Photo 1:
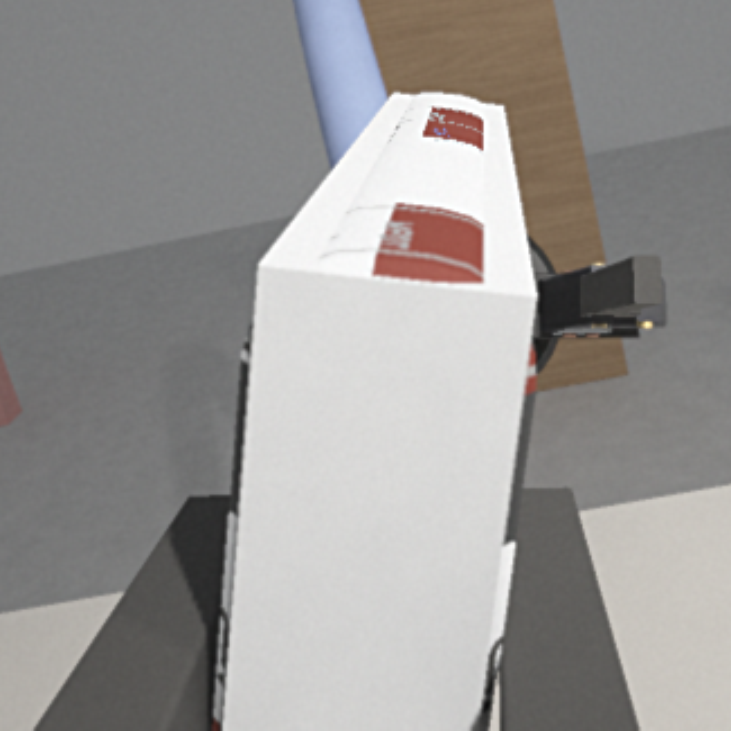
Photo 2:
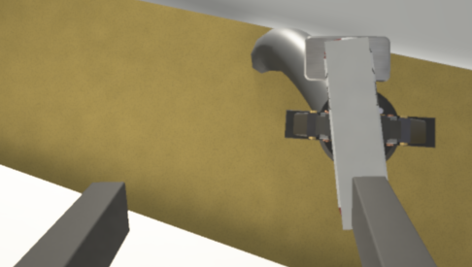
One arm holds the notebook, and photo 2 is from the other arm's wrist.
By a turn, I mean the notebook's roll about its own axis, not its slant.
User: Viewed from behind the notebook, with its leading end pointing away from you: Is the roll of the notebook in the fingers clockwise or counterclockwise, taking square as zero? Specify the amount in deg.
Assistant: 8° clockwise
